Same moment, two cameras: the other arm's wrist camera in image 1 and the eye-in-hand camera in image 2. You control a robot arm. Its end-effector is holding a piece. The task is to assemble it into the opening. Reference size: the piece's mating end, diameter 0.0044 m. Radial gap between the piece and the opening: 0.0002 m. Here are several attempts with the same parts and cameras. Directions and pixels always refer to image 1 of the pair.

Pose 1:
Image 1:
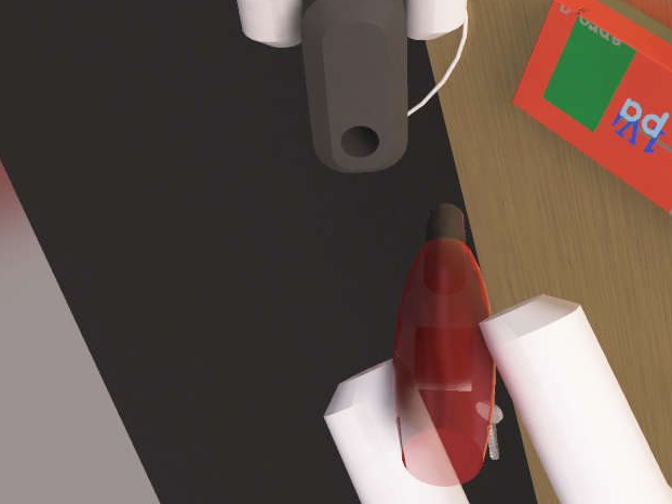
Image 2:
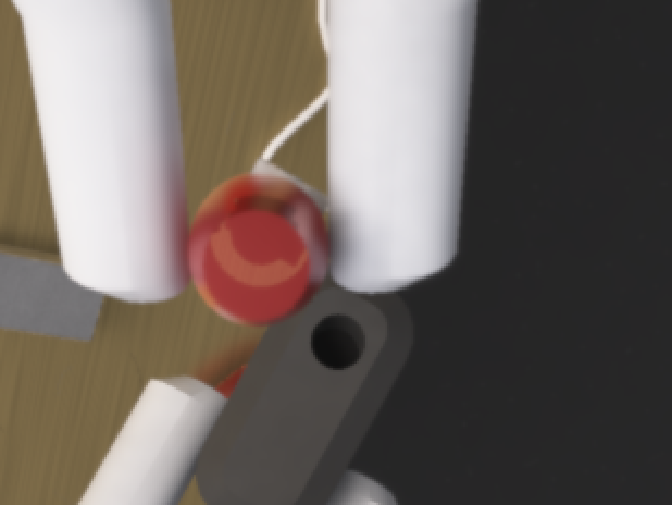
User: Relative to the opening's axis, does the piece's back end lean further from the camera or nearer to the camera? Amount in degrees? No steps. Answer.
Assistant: nearer, 14.0 degrees
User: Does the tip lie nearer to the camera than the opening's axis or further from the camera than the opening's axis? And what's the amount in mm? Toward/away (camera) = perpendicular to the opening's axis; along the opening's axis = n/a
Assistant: further, 4.6 mm
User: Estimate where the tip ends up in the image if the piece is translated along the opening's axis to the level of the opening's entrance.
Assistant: [436, 162]

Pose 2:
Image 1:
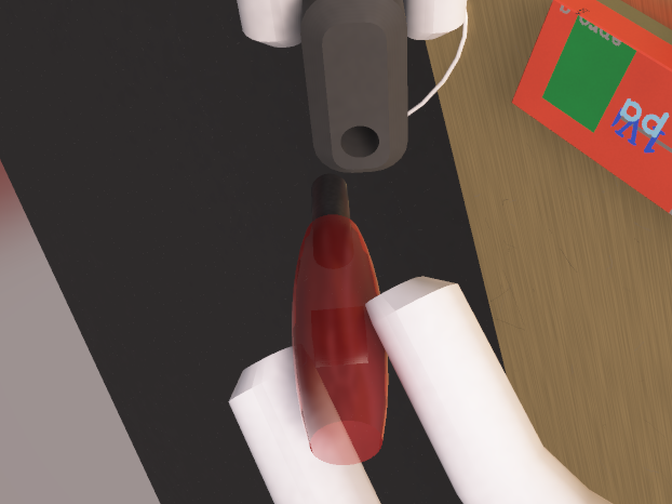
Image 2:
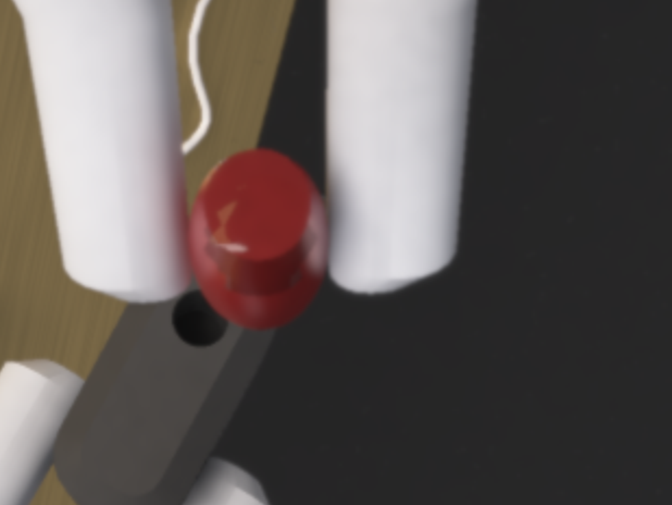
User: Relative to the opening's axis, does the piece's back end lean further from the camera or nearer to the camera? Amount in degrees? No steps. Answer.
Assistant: nearer, 4.9 degrees
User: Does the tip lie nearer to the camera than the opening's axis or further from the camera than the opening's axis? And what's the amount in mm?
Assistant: further, 2.7 mm
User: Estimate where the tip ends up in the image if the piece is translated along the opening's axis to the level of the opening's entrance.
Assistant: [329, 160]

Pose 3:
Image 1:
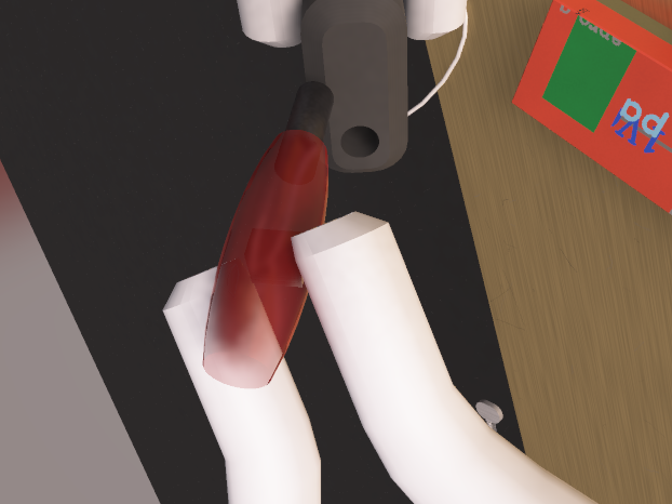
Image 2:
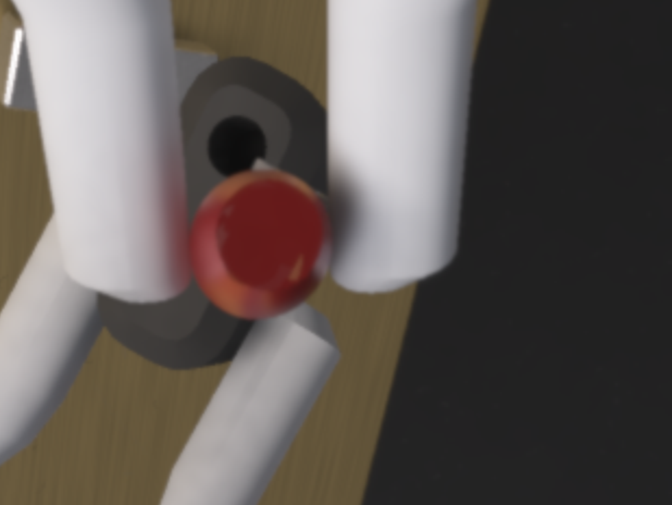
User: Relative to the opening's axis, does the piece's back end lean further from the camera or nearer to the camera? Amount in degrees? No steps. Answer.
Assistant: further, 6.5 degrees
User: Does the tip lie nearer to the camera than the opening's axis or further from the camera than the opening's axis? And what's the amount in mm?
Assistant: nearer, 7.0 mm
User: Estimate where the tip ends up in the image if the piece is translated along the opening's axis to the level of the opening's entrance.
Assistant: [315, 93]

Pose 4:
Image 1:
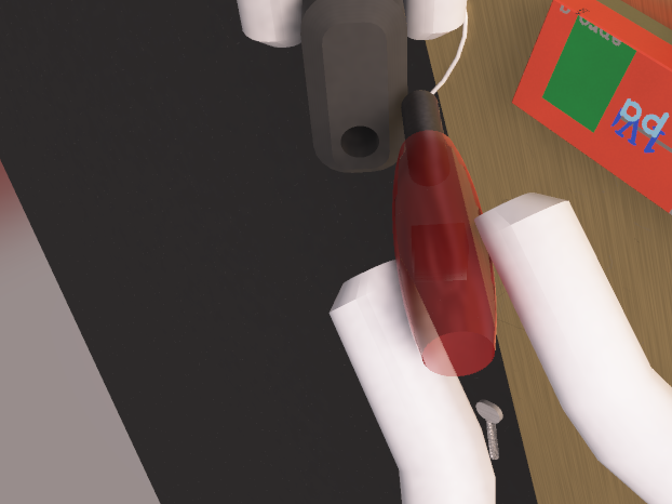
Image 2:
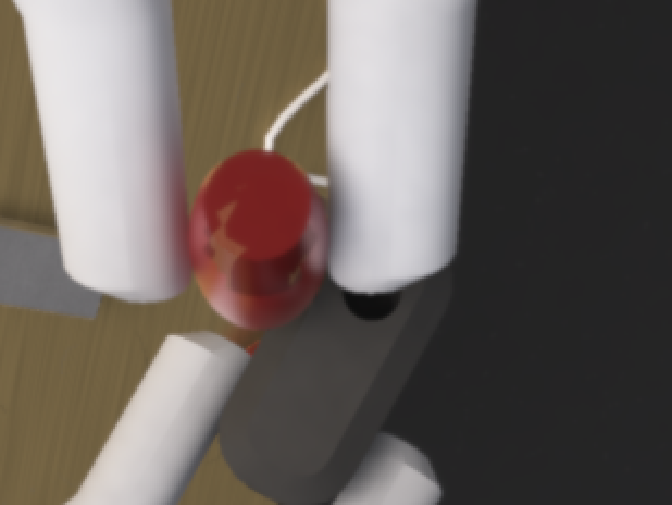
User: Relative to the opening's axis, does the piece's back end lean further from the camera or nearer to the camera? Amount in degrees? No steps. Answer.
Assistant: 0.0 degrees
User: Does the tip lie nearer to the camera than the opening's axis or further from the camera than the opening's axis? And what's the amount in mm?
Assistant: nearer, 4.8 mm
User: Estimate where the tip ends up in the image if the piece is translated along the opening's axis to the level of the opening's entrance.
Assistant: [419, 102]

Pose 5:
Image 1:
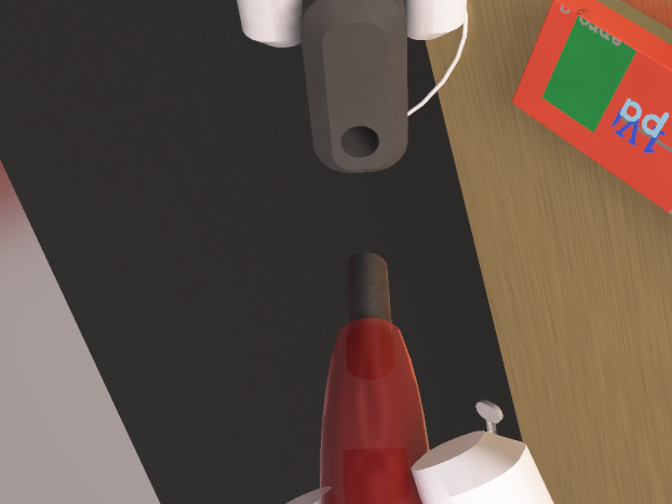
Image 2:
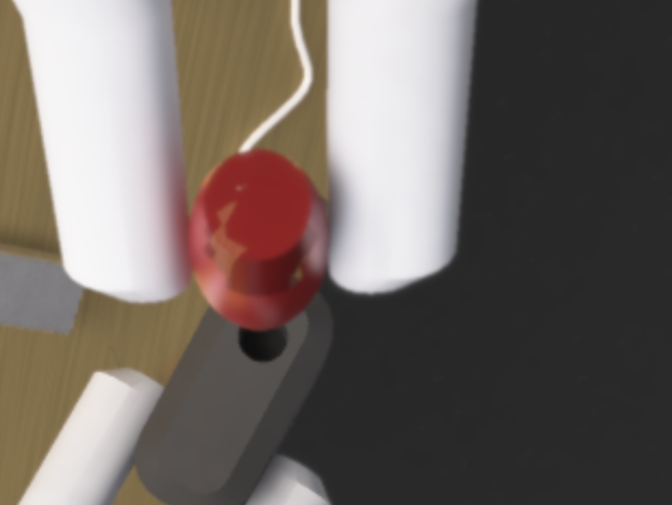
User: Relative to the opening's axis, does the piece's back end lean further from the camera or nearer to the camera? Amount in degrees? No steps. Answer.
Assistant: 0.0 degrees
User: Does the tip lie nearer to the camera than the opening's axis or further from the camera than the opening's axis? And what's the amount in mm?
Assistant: 0.0 mm
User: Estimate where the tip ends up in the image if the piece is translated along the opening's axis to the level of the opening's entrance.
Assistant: [359, 142]

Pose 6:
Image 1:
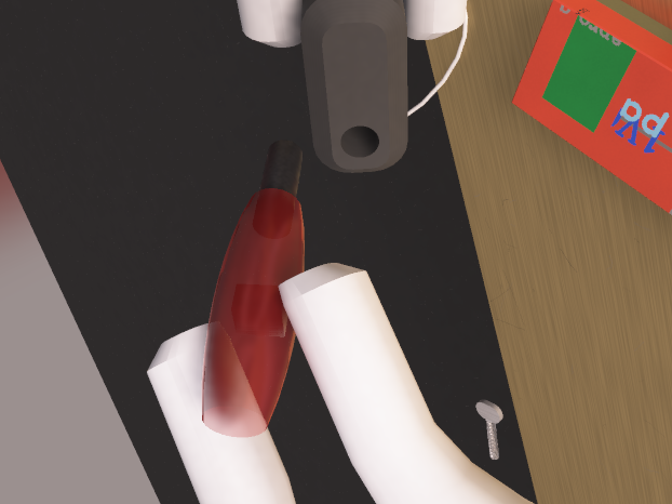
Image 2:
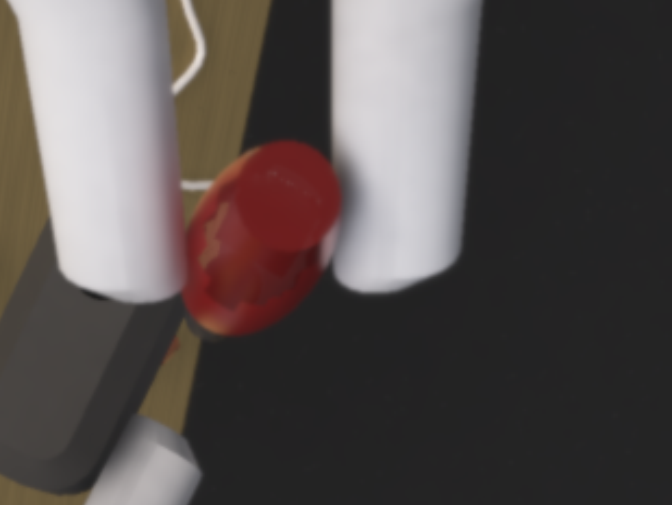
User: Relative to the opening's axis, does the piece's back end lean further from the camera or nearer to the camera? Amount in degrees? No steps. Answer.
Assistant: further, 5.0 degrees
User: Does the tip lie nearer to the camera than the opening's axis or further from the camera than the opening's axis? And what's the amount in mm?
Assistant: further, 1.6 mm
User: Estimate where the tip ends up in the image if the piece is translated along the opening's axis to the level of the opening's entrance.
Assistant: [285, 150]
